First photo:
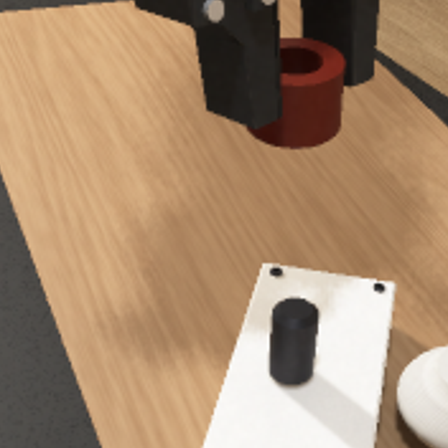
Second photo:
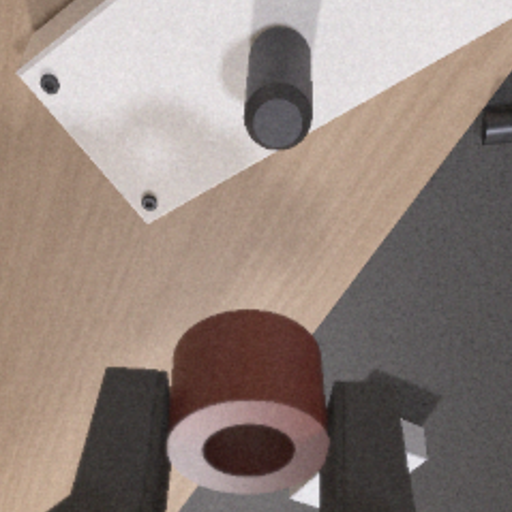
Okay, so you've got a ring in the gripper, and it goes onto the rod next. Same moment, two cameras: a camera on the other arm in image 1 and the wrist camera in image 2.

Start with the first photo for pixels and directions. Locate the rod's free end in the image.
(296, 308)
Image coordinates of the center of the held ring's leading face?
(293, 123)
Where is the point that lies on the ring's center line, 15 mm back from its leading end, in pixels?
(294, 70)
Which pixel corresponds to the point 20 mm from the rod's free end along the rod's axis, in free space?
(301, 251)
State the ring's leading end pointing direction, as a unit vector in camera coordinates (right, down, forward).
[-0.05, 0.77, 0.64]
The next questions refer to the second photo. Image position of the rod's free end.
(277, 123)
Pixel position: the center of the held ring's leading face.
(247, 363)
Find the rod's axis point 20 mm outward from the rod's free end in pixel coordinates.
(275, 186)
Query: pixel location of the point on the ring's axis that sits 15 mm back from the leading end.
(248, 437)
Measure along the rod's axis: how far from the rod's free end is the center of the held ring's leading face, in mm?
53.9 mm
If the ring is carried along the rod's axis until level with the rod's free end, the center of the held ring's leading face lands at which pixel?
(258, 168)
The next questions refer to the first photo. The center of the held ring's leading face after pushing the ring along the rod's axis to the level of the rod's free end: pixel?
(280, 287)
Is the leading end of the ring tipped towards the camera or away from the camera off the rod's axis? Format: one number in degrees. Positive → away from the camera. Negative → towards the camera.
2
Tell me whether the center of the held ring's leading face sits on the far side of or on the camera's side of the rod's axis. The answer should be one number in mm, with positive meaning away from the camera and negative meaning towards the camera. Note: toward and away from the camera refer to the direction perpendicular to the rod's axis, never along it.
8.7
